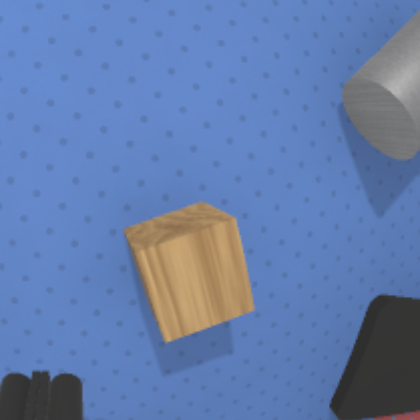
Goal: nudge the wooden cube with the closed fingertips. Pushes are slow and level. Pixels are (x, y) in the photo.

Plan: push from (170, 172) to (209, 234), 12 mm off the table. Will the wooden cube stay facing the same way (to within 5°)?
No

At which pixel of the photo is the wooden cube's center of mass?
(186, 266)
